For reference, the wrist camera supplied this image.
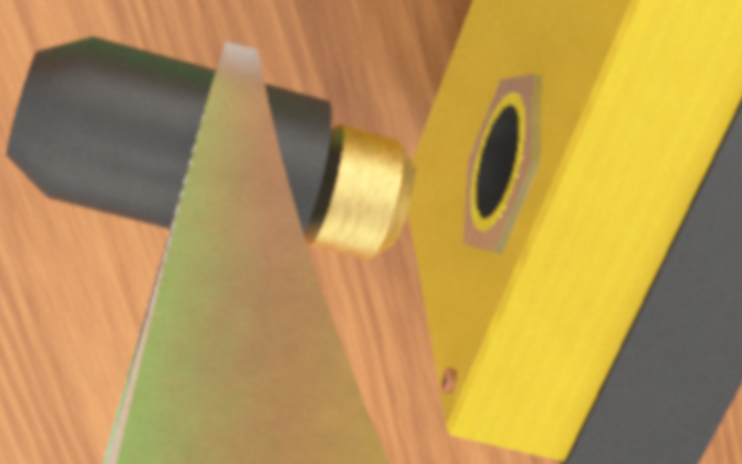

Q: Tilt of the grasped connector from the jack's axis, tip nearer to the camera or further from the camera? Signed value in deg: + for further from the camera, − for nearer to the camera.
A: 0
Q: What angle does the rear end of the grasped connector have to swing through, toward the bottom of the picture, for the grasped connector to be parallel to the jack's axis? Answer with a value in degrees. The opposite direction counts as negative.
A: 1
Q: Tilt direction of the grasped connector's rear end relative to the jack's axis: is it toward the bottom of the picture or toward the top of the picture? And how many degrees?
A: 1° up
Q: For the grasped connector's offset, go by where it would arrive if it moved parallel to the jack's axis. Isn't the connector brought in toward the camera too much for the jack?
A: Yes
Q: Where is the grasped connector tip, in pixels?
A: (399,203)
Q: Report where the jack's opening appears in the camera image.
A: (497,161)
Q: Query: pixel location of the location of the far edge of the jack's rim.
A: (480,158)
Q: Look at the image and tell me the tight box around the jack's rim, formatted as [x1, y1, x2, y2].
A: [475, 104, 520, 218]
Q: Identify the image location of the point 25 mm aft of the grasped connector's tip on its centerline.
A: (232,159)
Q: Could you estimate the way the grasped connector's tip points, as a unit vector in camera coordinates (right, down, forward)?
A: [0.95, 0.27, 0.13]
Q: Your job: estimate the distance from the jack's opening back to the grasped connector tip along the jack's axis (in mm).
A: 16.2
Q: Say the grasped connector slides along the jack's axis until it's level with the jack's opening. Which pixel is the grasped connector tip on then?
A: (504,230)
